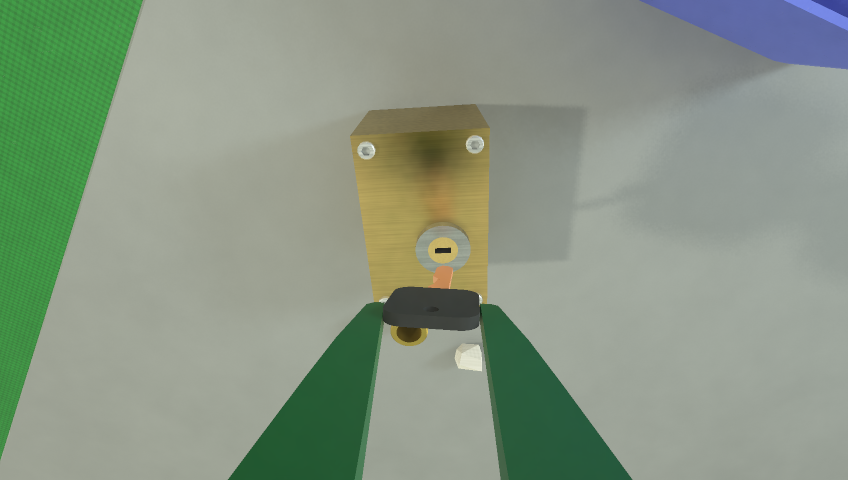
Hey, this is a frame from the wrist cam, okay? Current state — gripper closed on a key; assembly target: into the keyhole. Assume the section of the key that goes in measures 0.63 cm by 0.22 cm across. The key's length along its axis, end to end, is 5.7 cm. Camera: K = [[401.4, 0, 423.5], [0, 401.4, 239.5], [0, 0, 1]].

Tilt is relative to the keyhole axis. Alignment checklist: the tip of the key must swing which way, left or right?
left
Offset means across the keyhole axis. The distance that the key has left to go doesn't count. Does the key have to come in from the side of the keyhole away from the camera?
No
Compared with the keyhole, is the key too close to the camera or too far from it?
Too close
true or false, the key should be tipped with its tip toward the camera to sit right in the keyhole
true
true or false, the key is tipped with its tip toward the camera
false
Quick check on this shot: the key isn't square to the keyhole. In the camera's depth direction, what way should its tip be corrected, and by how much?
Toward the camera, 19.2°
